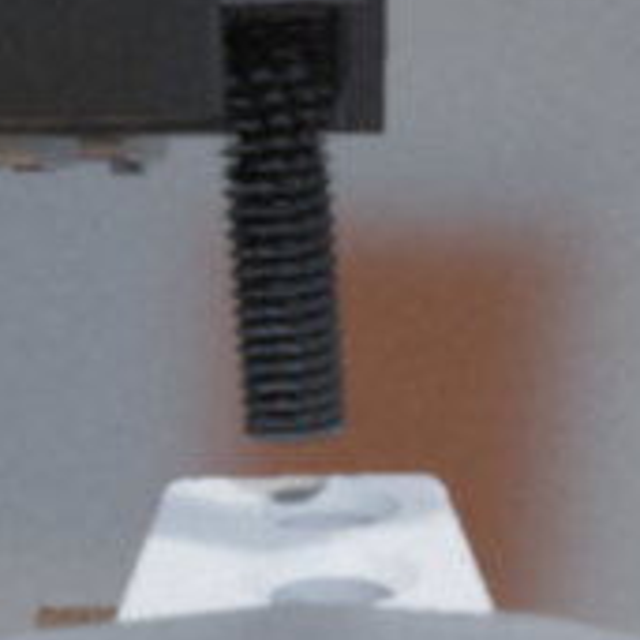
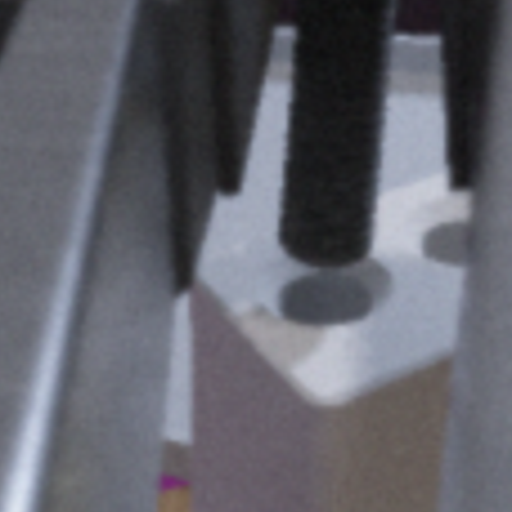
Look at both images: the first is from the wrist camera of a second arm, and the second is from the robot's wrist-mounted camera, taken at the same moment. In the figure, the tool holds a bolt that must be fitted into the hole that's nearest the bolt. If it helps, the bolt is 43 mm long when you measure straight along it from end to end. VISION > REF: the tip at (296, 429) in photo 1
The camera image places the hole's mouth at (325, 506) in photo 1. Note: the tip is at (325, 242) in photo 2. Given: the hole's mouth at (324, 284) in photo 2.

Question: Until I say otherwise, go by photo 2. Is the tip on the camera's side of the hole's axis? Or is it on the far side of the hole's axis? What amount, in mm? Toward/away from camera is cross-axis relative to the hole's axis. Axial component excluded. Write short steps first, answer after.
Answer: Photo 2: tip at (325, 242), hole at (324, 284)
Photo 1: tip at (296, 429), hole at (325, 506)
Let g be the gap along the axis, d the offset away from photo 2's camera, and s the offset to the right in photo 2
s ≈ 0.0 mm
In photo 2 it looks 4.0 mm out along the axis: 0.83 g + 0.56 d = 4.0
In photo 1 it looks -2.6 mm across the axis (right is positive): 0.85 d - 0.53 s = -2.6
Solving: g = 6.9 mm, d = -3.1 mm
Answer: camera's side, 3.1 mm

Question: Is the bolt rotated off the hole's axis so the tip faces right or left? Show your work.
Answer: Tip at (325, 242)
20 mm back along its center line: (341, 63)
If it were straight, that would be at (328, 62)
The difference has a component of 12.7 px right
At about 10.29 px/mm, that's 12.7 / 10.29 = 1.2 mm
Its back end leans asin(1.2 / 20) = 3° that way, so its tip points left
Answer: left

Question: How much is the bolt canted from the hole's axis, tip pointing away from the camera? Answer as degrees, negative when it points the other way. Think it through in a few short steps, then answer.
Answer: Tip at (325, 242)
20 mm back along its center line: (341, 63)
If it were straight, that would be at (328, 62)
The difference has a component of 0.4 px towards the camera
At about 4.57 px/mm, that's 0.4 / 4.57 = 0.1 mm
Its back end leans asin(0.1 / 20) = 0° that way
Answer: 0

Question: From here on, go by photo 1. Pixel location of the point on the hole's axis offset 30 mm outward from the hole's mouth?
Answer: (317, 155)

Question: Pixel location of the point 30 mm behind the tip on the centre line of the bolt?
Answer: (269, 61)

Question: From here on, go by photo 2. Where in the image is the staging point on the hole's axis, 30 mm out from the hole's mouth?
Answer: (329, 20)

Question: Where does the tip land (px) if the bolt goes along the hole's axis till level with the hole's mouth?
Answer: (324, 301)

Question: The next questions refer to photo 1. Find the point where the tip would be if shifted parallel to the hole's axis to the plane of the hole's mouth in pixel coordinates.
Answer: (298, 501)
